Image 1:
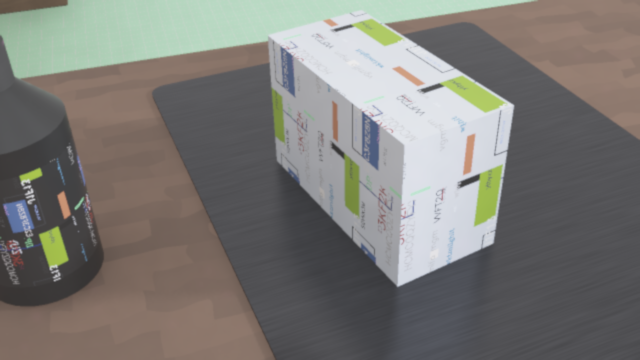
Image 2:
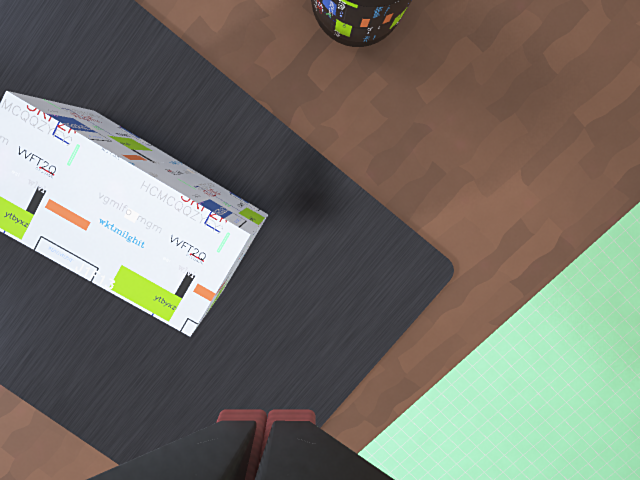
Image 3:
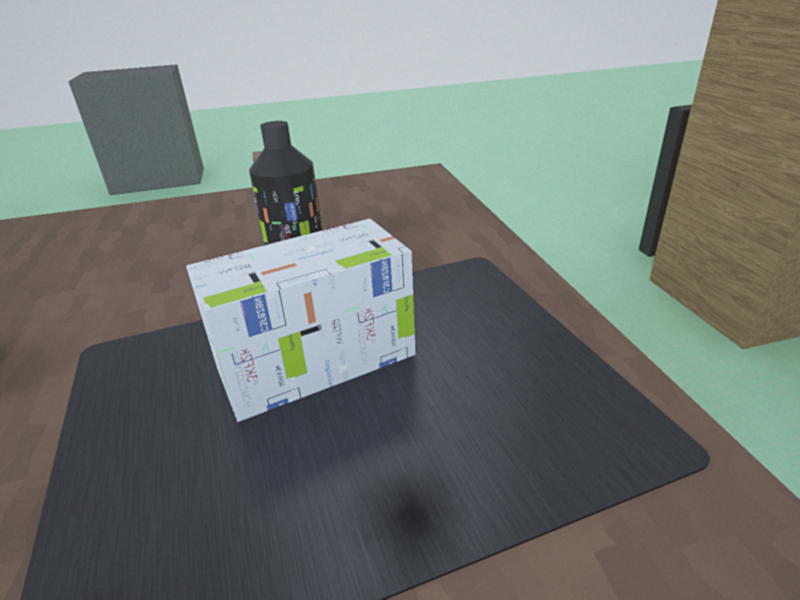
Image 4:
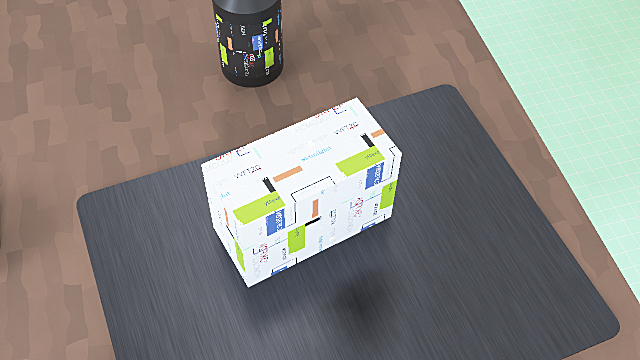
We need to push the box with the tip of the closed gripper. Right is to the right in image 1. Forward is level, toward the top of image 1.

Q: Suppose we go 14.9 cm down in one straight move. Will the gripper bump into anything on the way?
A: No.
